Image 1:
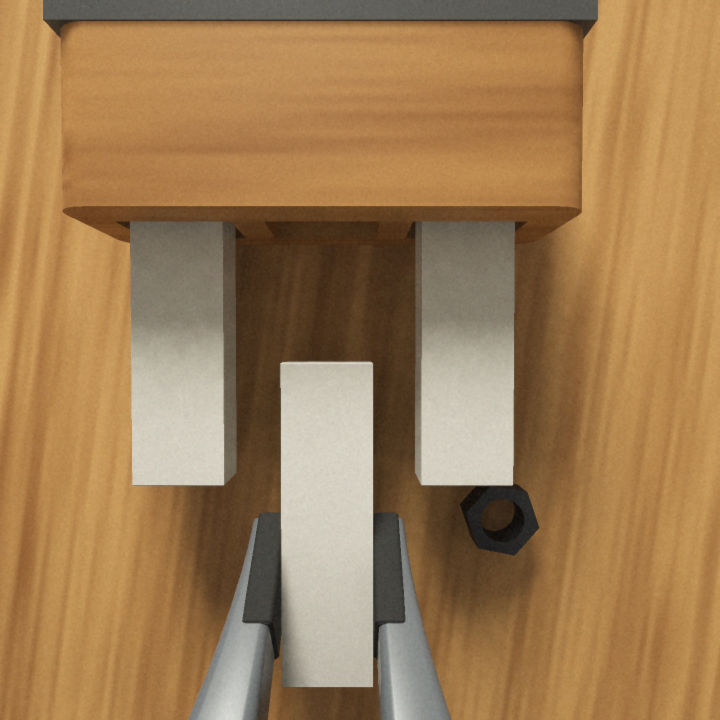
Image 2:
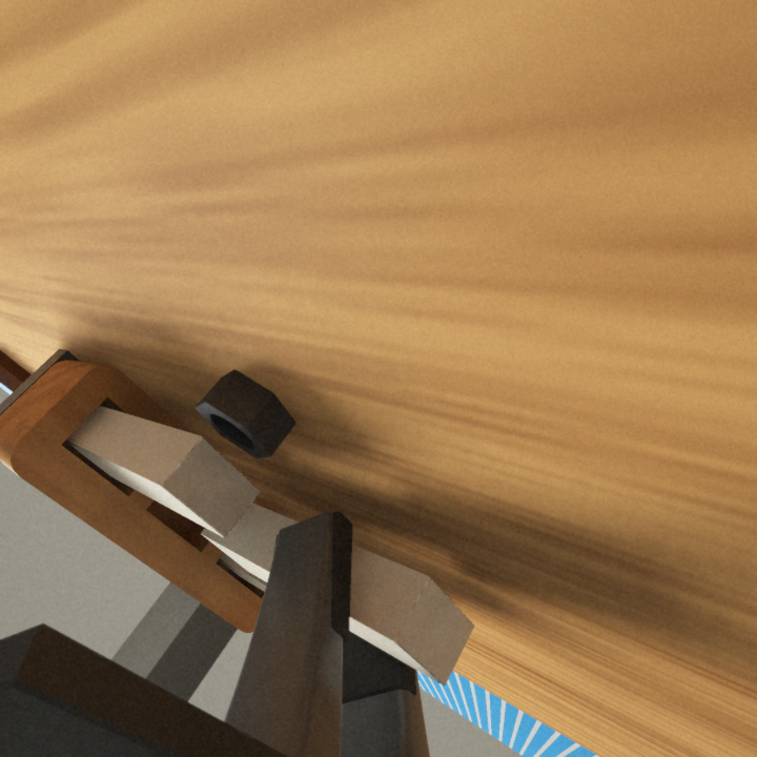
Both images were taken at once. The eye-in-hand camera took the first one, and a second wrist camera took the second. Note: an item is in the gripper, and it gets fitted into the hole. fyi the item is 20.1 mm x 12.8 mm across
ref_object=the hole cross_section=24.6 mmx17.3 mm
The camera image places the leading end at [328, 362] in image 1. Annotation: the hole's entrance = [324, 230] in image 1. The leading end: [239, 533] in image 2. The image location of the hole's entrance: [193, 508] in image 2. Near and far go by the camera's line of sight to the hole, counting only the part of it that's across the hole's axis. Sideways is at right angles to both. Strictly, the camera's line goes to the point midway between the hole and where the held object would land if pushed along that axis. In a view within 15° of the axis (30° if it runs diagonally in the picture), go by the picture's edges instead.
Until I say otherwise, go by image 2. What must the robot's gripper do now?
It's lined up and straight, so slide it straight in.
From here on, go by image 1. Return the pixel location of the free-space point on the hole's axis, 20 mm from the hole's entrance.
[324, 318]
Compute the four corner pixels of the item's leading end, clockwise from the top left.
[280, 362], [287, 361], [371, 361], [373, 362]
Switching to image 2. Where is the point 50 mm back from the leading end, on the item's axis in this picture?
[359, 593]
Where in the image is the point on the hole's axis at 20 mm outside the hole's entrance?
[224, 524]
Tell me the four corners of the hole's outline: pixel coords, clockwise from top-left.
[184, 464], [234, 507], [201, 552], [146, 510]
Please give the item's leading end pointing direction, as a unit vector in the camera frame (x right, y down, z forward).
[-0.68, -0.07, 0.73]
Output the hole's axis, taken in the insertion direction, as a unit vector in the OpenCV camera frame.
[-0.68, -0.08, 0.73]
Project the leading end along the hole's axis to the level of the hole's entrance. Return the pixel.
[190, 508]
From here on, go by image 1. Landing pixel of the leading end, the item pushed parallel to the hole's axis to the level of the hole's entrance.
[328, 230]
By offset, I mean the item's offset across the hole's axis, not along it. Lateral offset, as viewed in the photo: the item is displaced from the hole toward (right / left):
Right
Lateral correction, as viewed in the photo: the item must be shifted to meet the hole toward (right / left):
Left
